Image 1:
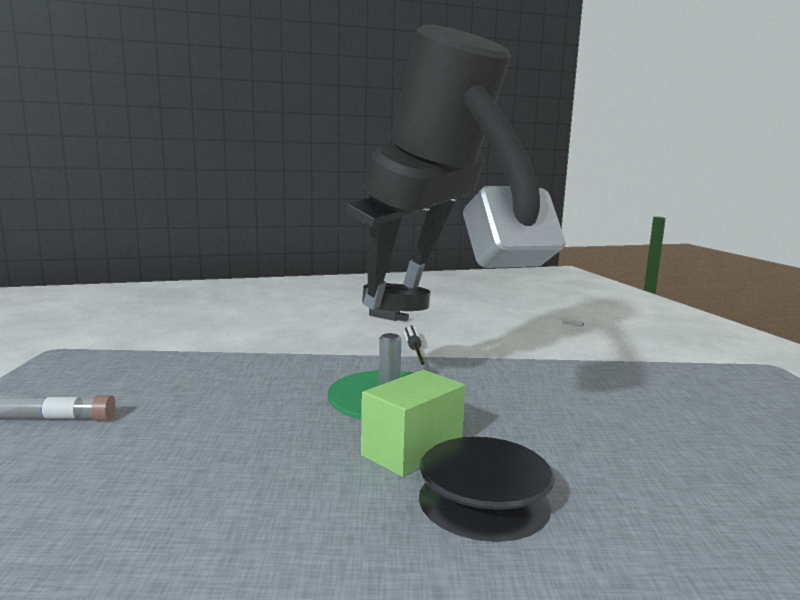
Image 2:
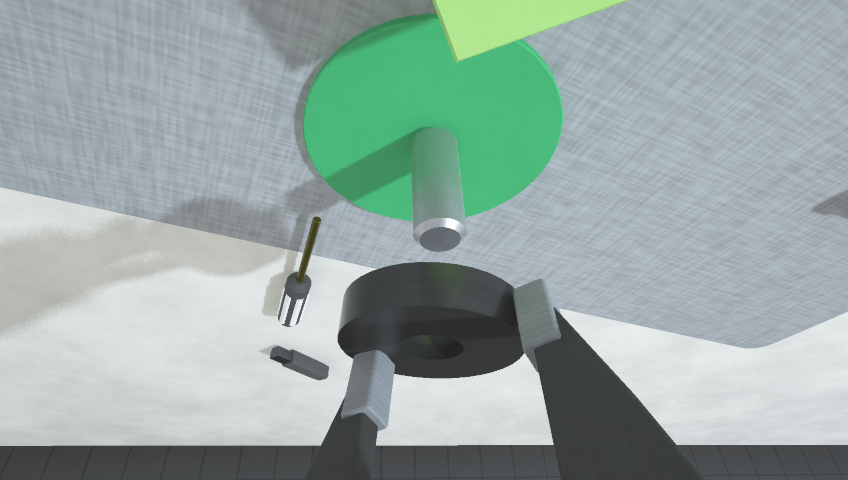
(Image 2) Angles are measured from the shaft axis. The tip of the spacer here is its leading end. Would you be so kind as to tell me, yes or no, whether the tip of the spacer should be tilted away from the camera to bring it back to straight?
Yes
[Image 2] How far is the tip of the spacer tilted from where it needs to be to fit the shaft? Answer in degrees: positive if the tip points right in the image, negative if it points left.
+4.7°
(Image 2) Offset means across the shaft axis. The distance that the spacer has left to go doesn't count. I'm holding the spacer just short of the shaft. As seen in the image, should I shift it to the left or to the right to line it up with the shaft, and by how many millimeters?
To the right, 3 mm
